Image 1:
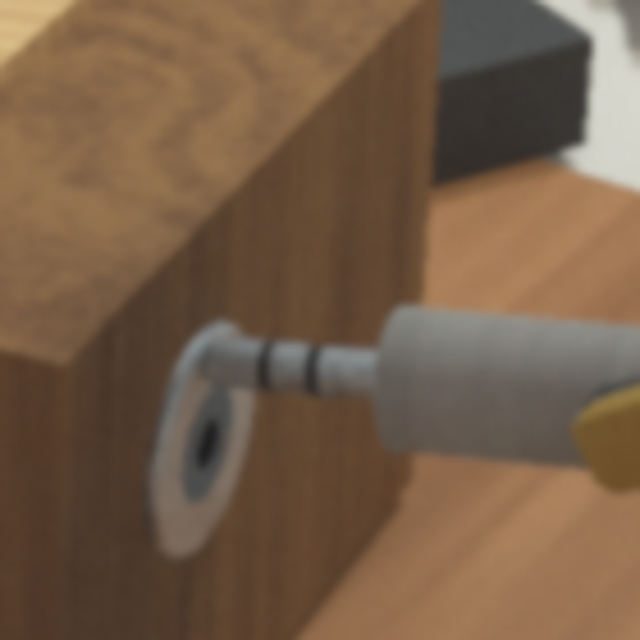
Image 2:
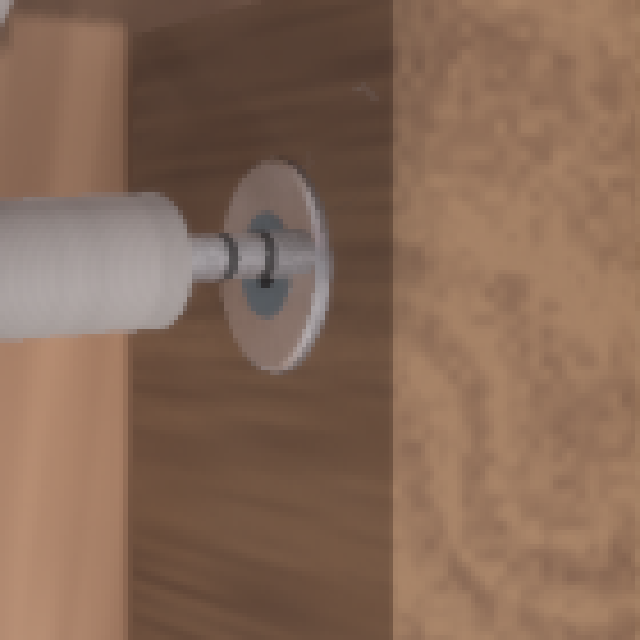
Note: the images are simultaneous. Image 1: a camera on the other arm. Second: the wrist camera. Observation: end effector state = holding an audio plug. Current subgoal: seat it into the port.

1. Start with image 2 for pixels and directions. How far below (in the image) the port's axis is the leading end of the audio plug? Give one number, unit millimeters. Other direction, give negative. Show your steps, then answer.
Tip at x=307, y=251, port at x=265, y=265
Gap along the axis ≈ 0.3 mm
Pushed straight in, it lands at x=311, y=251
Its miss has a component of 13.8 px toward the top of the picture
Scale that way ≈ 12.78 px/mm
Offset = 13.8 / 12.78 = 1.1 mm
Answer: -1.1
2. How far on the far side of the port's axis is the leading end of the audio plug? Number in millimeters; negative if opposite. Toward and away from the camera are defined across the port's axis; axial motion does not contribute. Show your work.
Image 2: tip at x=307, y=251, port at x=265, y=265
Image 1: tip at x=208, y=360, port at x=207, y=443
Let g be the gap along the axis, d the offset away from image 2's camera, and s the offset downward in image 2
s ≈ -1.1 mm
In image 2 it looks -3.2 mm out along the axis: 0.88 g + 0.47 d = -3.2
In image 1 it looks -5.6 mm across the axis (down is positive): 0.83 d - 0.55 s = -5.6
Solving: g = 0.4 mm, d = -7.5 mm
Answer: -7.5
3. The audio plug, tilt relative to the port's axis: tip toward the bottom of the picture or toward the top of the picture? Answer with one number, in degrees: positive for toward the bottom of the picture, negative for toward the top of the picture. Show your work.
Tip at x=307, y=251
20 mm back along its center line: x=83, y=264
If it were straight, that would be at x=65, y=250
The difference has a component of 14.5 px toward the bottom of the picture
At about 13.86 px/mm, that's 14.5 / 13.86 = 1.0 mm
Its back end leans asin(1.0 / 20) = 3° that way, so its tip points toward the top of the picture
Answer: -3
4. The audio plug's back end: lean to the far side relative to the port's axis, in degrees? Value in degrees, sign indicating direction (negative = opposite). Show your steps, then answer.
Tip at x=307, y=251
20 mm back along its center line: x=83, y=264
If it were straight, that would be at x=65, y=250
The difference has a component of 15.1 px to the near side
At about 5.32 px/mm, that's 15.1 / 5.32 = 2.8 mm
Its back end leans asin(2.8 / 20) = 8° that way, so its tip points to the far side
Answer: -8
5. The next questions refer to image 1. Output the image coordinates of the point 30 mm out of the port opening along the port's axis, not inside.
x=607, y=550
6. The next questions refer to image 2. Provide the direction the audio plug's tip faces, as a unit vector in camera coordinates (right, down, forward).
[0.87, -0.05, 0.50]
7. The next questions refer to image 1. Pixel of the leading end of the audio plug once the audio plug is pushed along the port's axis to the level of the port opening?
x=204, y=359
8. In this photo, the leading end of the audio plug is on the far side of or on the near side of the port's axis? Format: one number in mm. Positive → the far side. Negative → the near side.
-4.9
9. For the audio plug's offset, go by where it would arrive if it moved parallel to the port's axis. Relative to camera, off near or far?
Near
